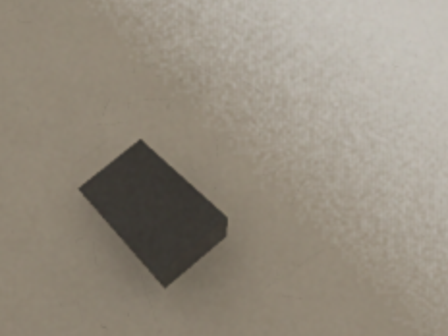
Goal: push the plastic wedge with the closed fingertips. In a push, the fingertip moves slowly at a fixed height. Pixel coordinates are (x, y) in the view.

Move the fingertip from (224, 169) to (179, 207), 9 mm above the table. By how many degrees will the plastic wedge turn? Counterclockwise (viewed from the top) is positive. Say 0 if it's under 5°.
0
